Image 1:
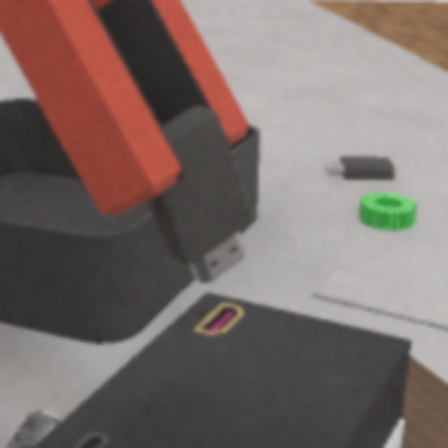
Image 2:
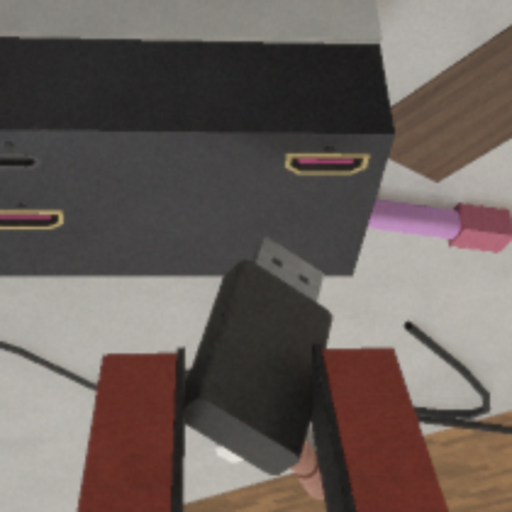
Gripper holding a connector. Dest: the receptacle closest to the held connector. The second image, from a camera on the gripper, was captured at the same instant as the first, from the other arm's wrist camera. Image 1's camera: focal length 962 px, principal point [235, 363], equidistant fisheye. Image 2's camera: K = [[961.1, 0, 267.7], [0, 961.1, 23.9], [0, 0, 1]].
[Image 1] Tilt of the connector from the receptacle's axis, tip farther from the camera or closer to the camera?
Farther
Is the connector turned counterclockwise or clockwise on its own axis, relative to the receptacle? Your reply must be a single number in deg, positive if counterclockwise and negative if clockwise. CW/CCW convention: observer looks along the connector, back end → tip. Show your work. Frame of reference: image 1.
Across its tip, its midline runs from [201, 283] to [245, 251]
Matched to the receptacle, that would run from [211, 286] to [235, 249]
So it's rolled about 27° clockwise
Answer: -27
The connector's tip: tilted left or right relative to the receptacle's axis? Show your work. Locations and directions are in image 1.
Tip at [223, 267]
30 mm back along its center line: [184, 162]
If it were straight, that would be at [225, 148]
The difference has a component of 40.3 px left
At about 4.5 px/mm, that's 40.3 / 4.5 = 9.0 mm
Its back end leans asin(9.0 / 30) = 17° that way, so its tip points right
Answer: Right
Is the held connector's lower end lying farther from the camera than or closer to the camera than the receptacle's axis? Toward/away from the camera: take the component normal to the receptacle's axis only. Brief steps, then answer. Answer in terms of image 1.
Image 1: tip at [223, 267], receptacle at [221, 319]
Image 2: tip at [288, 259], receptacle at [326, 164]
Let g be the gap along the axis, d the offset away from image 1's camera, and s the offset to the right in image 1
s ≈ 0.3 mm
In image 1 it looks 12.4 mm out along the axis: 0.88 g + 0.47 d = 12.4
In image 2 it looks -9.1 mm across the axis (right is positive): 0.97 d + 0.26 s = -9.1
Solving: g = 19.1 mm, d = -9.5 mm
Answer: Closer
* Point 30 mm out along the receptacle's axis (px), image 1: [223, 210]
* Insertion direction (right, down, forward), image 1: [-0.02, 0.86, 0.51]
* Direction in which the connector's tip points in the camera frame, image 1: [0.28, 0.72, 0.64]
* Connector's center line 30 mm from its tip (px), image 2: [250, 392]
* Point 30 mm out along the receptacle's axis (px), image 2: [340, 300]
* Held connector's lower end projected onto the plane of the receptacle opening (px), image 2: [283, 176]
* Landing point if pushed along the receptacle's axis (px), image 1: [222, 337]
